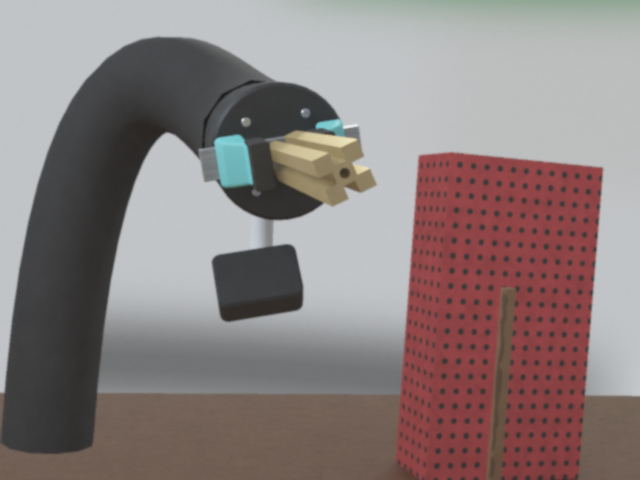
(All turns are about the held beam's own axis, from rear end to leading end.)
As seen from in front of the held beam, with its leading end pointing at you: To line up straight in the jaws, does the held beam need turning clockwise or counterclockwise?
Clockwise
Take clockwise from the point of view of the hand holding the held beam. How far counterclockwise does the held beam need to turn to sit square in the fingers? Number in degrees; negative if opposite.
16.2
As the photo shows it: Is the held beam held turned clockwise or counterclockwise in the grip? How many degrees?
Counterclockwise, 16.2°
